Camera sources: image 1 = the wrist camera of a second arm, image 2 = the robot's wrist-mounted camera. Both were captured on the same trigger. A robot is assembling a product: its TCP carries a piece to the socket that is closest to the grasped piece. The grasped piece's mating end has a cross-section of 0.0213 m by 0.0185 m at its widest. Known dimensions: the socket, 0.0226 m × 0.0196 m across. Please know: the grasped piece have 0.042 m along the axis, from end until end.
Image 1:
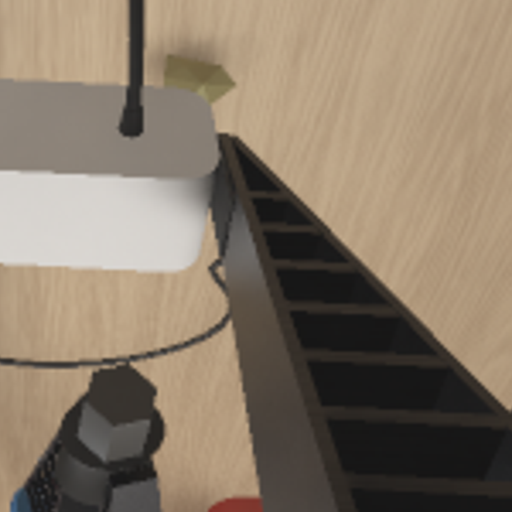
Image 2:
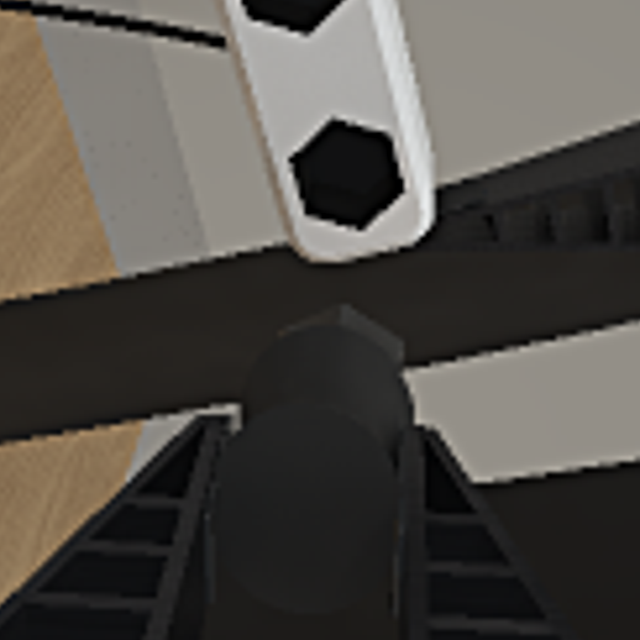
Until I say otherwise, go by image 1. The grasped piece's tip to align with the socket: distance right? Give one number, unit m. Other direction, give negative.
-0.0061
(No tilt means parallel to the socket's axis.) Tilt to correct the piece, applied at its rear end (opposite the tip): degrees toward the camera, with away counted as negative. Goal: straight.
3°
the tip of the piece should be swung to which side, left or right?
left
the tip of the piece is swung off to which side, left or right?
right
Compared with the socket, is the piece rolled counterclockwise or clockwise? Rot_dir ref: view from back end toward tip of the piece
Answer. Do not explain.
clockwise
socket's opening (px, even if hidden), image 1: (118, 228)
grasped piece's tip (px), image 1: (121, 394)
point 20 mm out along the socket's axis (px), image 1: (111, 287)
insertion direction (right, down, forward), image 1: [0.03, -0.74, -0.67]
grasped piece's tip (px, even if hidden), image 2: (340, 365)
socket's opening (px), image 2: (347, 175)
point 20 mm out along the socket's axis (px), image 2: (342, 216)
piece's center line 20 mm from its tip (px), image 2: (325, 429)
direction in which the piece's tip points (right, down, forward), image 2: [0.11, -0.53, 0.84]
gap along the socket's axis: 0.0640 m
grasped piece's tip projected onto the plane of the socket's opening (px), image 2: (355, 206)
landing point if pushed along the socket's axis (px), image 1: (146, 230)
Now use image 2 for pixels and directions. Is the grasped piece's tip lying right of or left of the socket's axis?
right
